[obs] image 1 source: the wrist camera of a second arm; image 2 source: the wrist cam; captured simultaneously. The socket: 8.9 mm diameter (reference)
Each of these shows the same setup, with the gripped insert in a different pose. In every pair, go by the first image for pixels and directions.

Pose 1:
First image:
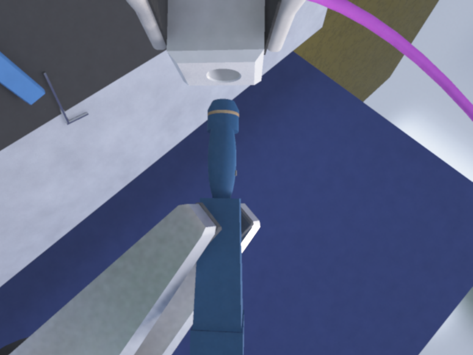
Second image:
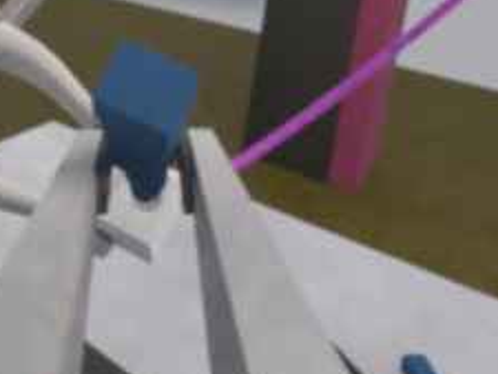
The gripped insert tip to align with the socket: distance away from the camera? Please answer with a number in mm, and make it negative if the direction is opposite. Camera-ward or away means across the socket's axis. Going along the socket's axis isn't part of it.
0.0
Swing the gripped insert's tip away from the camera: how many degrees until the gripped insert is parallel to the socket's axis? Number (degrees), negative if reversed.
0
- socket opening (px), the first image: (223, 76)
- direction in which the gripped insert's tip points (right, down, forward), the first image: [0.02, -1.00, 0.04]

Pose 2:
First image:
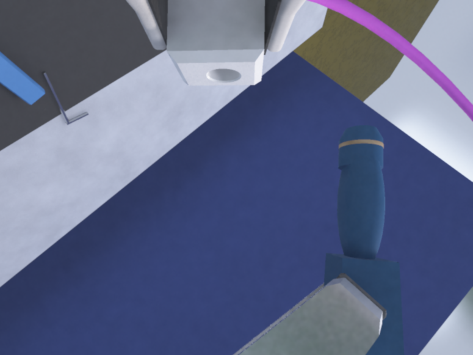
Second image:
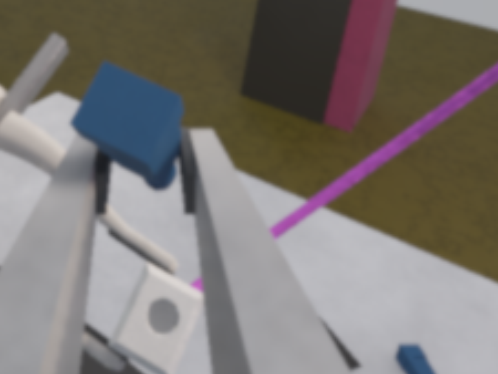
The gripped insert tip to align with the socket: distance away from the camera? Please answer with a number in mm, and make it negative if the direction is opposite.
+13.3
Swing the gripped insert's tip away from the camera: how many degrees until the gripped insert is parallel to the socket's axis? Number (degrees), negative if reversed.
-6
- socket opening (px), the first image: (223, 76)
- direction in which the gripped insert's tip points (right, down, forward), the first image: [0.07, -0.99, 0.14]

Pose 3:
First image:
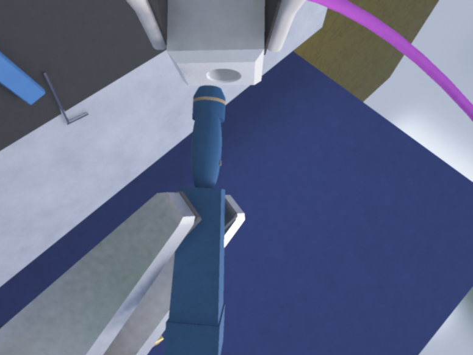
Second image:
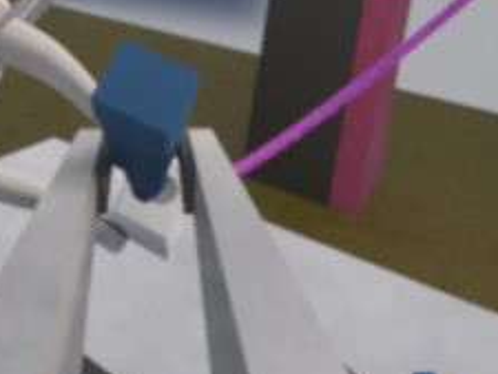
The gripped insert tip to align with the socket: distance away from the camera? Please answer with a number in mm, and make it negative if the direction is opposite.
+2.8
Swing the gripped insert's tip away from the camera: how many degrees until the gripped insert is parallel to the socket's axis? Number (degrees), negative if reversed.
+1
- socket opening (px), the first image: (223, 76)
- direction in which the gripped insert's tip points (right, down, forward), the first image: [0.05, -1.00, 0.03]

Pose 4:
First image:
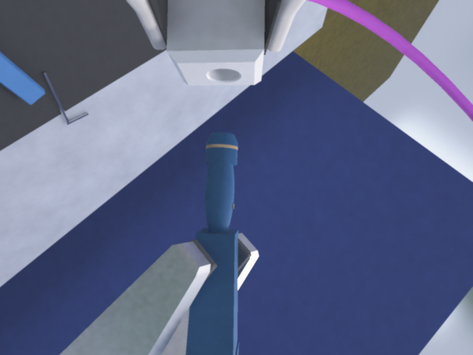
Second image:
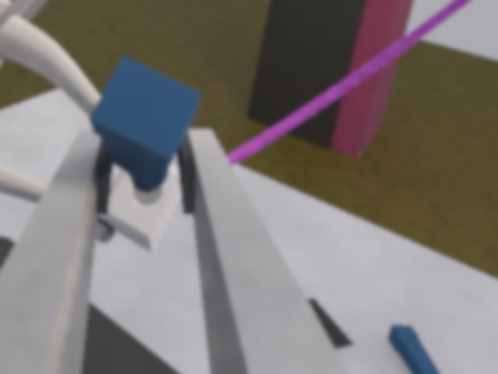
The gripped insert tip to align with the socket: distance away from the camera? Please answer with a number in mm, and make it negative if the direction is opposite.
+0.1
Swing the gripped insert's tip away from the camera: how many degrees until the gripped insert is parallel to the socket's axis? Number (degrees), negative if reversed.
+1
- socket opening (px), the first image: (223, 76)
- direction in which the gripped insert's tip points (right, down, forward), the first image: [0.04, -1.00, 0.03]
